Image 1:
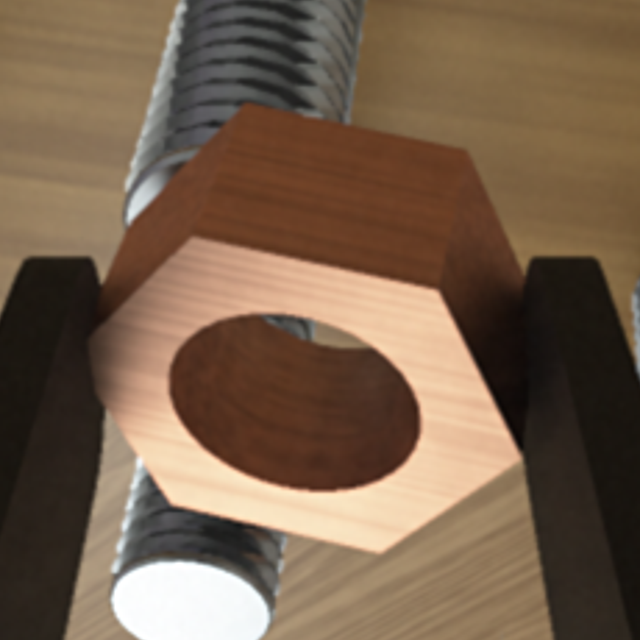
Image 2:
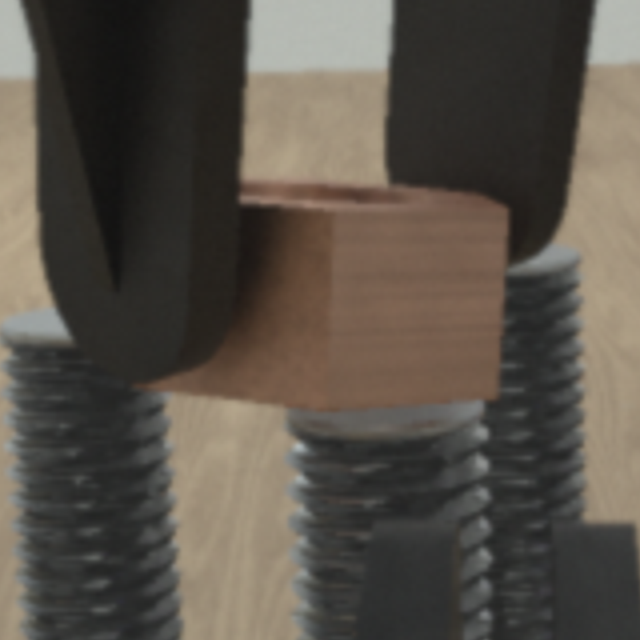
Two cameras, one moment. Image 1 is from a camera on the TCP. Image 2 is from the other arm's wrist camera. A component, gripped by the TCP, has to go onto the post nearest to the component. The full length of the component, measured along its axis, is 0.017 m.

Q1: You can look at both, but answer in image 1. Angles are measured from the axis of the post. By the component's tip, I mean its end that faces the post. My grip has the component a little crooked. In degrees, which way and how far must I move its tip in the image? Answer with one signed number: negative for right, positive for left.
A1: 6°

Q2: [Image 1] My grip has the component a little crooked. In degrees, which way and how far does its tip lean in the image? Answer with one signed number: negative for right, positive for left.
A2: -6°

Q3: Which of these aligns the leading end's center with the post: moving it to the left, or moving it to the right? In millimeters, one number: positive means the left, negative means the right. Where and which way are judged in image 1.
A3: 10

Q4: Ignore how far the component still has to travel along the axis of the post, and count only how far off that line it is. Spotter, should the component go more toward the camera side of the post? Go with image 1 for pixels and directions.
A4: No

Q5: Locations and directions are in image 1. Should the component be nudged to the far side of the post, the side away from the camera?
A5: Yes
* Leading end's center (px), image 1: [334, 264]
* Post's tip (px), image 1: [225, 233]
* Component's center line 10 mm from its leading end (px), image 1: [311, 344]
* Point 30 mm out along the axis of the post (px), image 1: [170, 497]
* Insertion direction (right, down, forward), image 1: [0.09, -0.64, 0.76]
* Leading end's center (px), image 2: [309, 377]
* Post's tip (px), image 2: [384, 402]
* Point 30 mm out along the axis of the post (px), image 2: [373, 88]
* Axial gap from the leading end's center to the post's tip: 4 mm
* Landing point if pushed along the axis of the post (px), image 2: [311, 424]
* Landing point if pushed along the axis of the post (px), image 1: [338, 229]

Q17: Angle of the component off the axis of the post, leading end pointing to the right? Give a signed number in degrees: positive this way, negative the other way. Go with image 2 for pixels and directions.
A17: -5

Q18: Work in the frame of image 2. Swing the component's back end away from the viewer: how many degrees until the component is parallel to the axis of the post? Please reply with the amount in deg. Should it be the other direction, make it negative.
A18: -3

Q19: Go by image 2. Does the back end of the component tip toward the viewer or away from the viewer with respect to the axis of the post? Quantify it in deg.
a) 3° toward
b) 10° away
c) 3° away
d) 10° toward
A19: c
